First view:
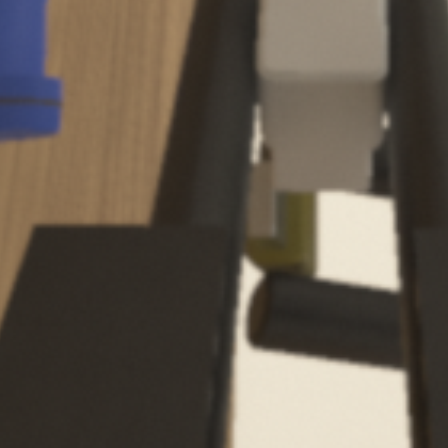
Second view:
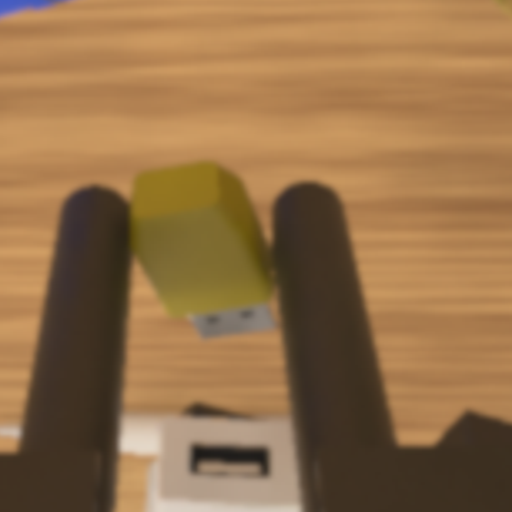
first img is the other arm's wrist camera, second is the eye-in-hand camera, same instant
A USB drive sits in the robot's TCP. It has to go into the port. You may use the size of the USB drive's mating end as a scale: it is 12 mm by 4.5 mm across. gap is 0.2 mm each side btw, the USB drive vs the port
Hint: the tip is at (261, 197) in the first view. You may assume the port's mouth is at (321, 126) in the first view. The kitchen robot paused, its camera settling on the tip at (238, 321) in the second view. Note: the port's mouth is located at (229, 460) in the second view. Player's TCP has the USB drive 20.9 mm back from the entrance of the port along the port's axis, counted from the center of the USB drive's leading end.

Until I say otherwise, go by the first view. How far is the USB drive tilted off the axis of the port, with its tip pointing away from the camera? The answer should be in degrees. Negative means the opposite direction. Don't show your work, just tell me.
-18

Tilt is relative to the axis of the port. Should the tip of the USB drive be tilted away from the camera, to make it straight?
Yes

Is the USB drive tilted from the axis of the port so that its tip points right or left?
left

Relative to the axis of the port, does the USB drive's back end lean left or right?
right
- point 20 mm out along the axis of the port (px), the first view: (320, 194)
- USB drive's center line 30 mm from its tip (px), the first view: (291, 231)
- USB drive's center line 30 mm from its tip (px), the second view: (187, 214)
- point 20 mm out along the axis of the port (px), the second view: (238, 381)
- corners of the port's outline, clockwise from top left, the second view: (190, 443), (268, 447), (269, 476), (189, 473)
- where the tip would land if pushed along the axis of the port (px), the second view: (229, 403)
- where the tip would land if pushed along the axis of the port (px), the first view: (258, 126)
